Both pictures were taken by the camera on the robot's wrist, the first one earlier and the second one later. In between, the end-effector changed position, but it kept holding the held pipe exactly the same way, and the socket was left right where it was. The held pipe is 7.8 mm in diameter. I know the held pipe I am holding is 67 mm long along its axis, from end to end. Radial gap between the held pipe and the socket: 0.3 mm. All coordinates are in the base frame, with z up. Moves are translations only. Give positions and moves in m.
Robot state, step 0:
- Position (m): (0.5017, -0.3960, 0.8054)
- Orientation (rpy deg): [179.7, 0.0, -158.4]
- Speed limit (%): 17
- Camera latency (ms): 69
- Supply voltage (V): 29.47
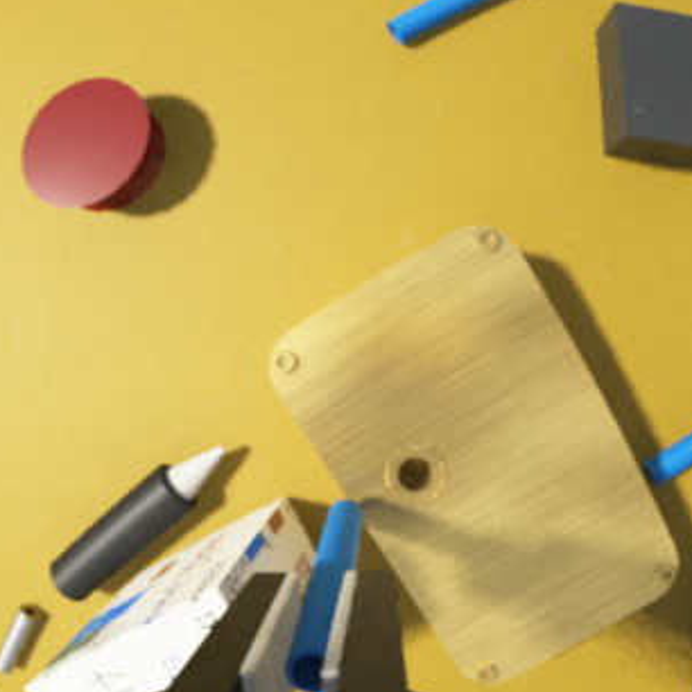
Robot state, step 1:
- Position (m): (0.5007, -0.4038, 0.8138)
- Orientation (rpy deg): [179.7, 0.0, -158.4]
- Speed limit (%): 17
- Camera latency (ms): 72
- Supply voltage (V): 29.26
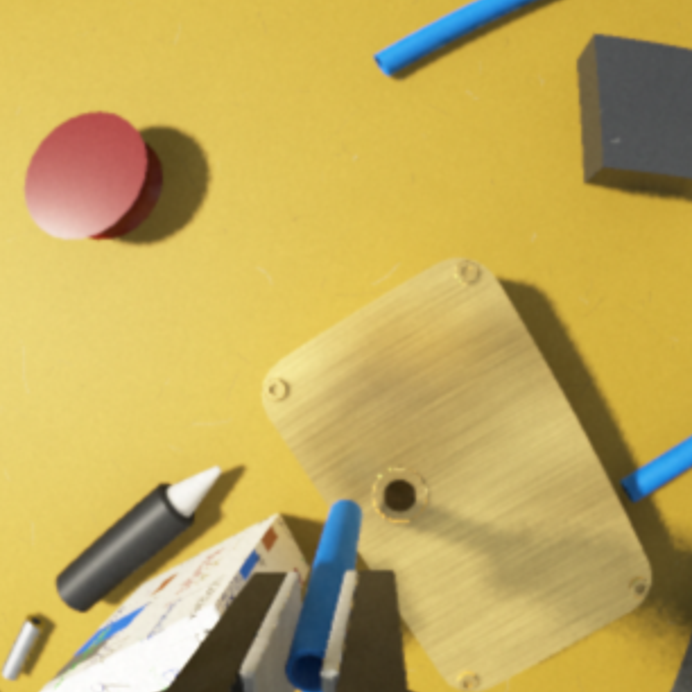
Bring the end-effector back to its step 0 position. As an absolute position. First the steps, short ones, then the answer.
Now at (0.5007, -0.4038, 0.8138)
Move by (0.0010, 0.0078, -0.0084)
x: 0.5007 + 0.0010 = 0.5017
y: -0.4038 + 0.0078 = -0.3960
z: 0.8138 - 0.0084 = 0.8054
So: (0.5017, -0.3960, 0.8054)
